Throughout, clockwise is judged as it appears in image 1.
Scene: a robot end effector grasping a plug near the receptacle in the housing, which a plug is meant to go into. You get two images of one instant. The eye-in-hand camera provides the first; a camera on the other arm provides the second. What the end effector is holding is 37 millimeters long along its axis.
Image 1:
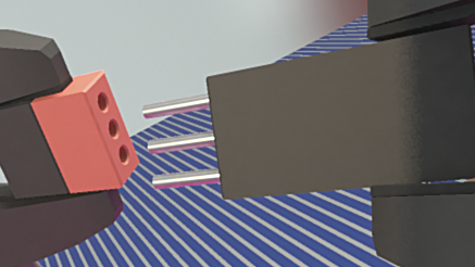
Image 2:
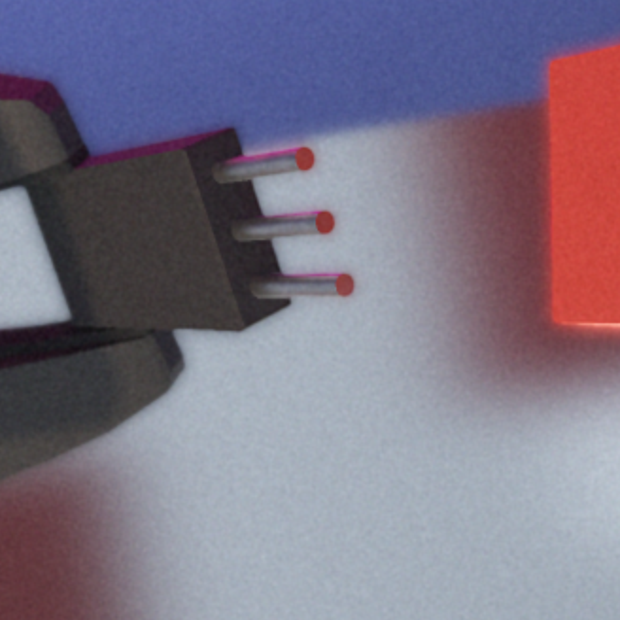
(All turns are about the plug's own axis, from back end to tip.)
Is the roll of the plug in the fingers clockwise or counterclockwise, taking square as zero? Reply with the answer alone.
counterclockwise

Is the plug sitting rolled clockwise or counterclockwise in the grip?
counterclockwise

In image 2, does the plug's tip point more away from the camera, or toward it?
toward
